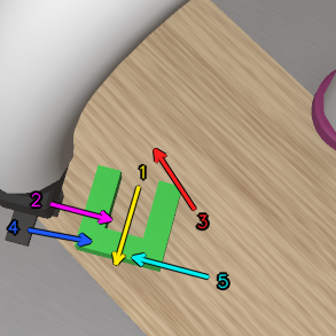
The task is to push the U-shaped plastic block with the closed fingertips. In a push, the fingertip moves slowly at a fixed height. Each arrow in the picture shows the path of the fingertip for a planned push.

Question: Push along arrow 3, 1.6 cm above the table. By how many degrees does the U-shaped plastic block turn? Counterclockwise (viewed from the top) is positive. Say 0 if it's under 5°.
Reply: 30
